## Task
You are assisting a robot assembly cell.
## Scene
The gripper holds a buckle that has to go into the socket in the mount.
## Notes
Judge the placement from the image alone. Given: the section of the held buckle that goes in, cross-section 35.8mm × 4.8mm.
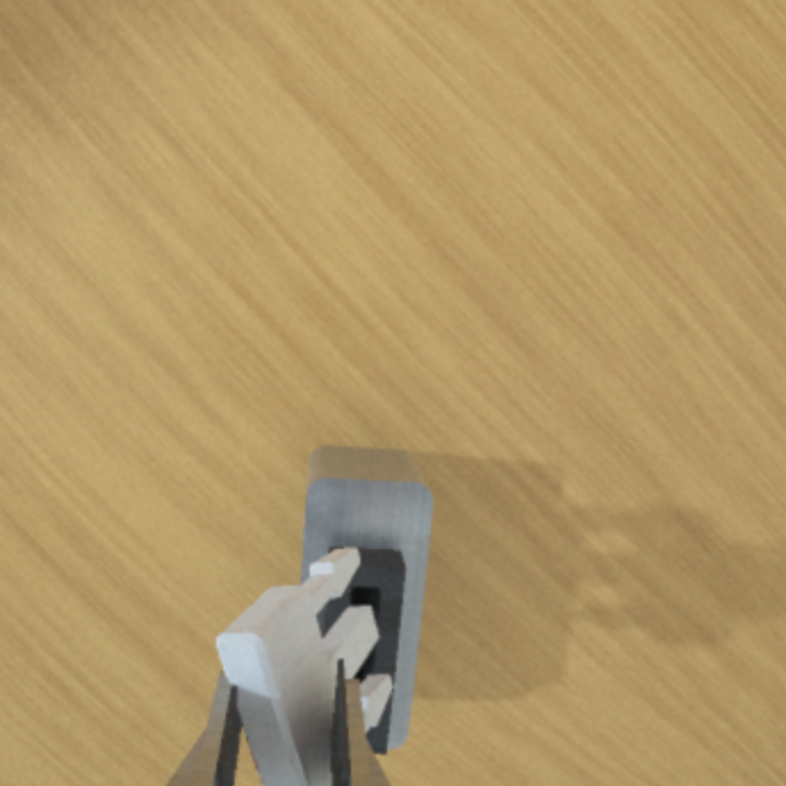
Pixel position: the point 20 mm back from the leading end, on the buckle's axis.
(330, 668)

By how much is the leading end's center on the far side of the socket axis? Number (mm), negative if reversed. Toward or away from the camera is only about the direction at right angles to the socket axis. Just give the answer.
-12.6

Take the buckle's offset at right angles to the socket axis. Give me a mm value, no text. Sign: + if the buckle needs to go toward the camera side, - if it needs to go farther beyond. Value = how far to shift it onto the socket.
-12.6

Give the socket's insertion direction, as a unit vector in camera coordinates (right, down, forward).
[-0.04, 0.08, 1.00]

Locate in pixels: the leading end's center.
(363, 621)

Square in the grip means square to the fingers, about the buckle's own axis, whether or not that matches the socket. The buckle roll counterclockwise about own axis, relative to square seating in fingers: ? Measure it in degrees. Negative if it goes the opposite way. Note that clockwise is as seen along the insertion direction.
+18

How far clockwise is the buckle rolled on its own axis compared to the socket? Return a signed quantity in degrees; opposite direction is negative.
-18

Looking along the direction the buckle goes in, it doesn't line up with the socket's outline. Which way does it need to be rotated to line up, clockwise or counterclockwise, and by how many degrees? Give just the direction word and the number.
clockwise 18

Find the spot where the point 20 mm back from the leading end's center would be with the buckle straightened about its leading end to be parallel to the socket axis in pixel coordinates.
(370, 667)

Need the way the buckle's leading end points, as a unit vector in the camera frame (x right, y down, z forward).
[0.31, 0.04, 0.95]

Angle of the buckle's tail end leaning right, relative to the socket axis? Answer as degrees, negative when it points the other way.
-20

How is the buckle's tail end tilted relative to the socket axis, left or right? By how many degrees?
Left, 20°

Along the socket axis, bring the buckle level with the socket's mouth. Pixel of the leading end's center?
(362, 611)

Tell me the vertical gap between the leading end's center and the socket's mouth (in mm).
4.8 mm

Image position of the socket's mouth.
(359, 665)

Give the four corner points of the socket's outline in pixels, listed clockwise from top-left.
(350, 585), (382, 586), (367, 738), (338, 737)
